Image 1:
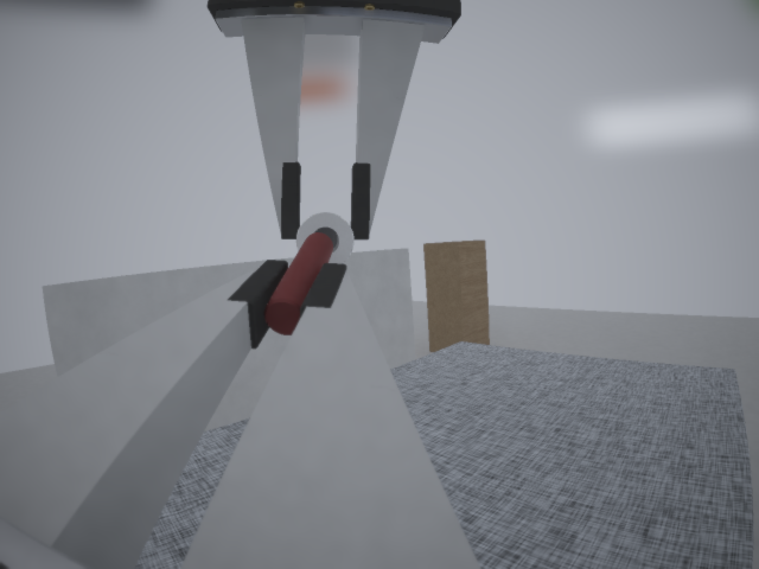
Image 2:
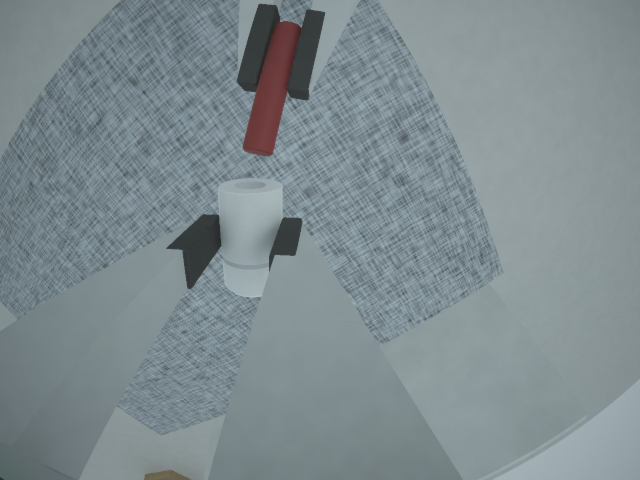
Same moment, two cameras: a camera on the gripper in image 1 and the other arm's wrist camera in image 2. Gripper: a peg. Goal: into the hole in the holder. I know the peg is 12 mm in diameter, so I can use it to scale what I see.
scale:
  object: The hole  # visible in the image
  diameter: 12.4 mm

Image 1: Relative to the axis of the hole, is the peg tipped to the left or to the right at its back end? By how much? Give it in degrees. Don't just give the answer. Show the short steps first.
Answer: Tip at (318, 246)
50 mm back along its center line: (289, 308)
If it were straight, that would be at (315, 254)
The difference has a component of 28.6 px to the left
At about 3.57 px/mm, that's 28.6 / 3.57 = 8.0 mm
Its back end leans asin(8.0 / 50) = 9° that way, so its tip points to the right
=> left, 9 deg

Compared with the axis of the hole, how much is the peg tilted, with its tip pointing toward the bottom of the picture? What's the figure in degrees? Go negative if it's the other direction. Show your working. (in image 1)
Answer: Tip at (318, 246)
50 mm back along its center line: (289, 308)
If it were straight, that would be at (315, 254)
The difference has a component of 54.9 px toward the bottom of the picture
At about 3.57 px/mm, that's 54.9 / 3.57 = 15.4 mm
Its back end leans asin(15.4 / 50) = 18° that way, so its tip points toward the top of the picture
=> -18

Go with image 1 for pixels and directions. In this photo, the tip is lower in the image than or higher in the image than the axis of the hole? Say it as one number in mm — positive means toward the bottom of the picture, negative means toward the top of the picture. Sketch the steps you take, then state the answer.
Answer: Tip at (318, 246), hole at (325, 241)
Gap along the axis ≈ 12.3 mm
Pushed straight in, it lands at (319, 244)
Its miss has a component of 3.5 px toward the bottom of the picture
Scale that way ≈ 2.31 px/mm
Offset = 3.5 / 2.31 = 1.5 mm
=> 1.5

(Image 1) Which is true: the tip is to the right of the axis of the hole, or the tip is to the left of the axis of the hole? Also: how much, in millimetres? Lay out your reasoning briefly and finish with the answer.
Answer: Tip at (318, 246), hole at (325, 241)
Gap along the axis ≈ 12.3 mm
Pushed straight in, it lands at (319, 244)
Its miss has a component of 5.6 px to the left
Scale that way ≈ 2.31 px/mm
Offset = 5.6 / 2.31 = 2.4 mm
=> left, 2.4 mm
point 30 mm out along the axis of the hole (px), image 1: (324, 243)
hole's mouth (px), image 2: (250, 185)
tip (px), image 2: (257, 153)
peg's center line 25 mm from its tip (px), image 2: (271, 92)
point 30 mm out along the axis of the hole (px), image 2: (250, 106)
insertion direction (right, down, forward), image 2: [-0.05, 0.92, 0.40]
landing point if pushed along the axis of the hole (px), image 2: (257, 184)
